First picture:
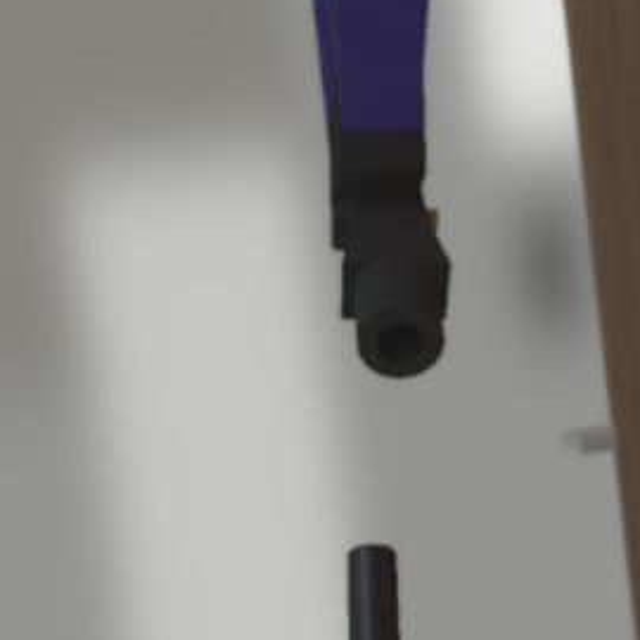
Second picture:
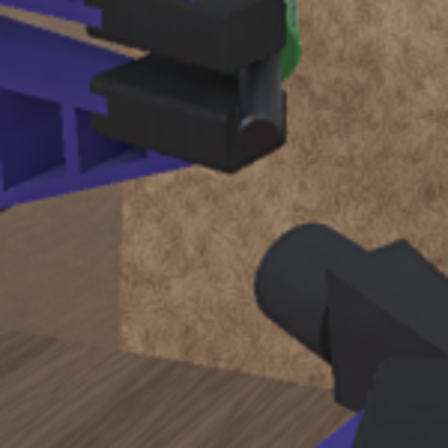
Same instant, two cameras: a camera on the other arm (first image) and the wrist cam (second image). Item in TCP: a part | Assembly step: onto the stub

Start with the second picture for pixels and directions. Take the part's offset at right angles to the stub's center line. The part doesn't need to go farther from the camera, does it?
No, it doesn't.
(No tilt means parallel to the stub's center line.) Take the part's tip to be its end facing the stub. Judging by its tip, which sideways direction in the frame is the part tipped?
Left
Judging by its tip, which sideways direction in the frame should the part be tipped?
Right
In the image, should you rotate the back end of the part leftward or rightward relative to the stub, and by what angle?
Leftward, 30°
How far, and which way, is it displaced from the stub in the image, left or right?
4.2 mm right
